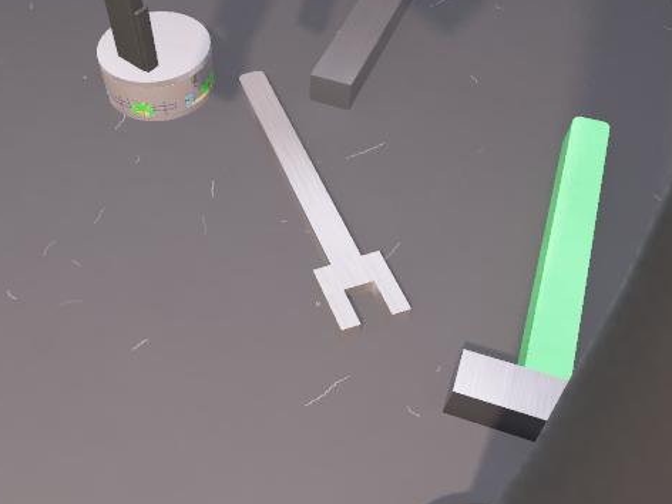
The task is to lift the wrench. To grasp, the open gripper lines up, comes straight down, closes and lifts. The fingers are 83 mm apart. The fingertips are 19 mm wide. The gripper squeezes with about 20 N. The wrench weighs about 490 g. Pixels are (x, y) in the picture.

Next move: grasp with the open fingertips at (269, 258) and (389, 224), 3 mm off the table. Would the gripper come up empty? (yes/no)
no
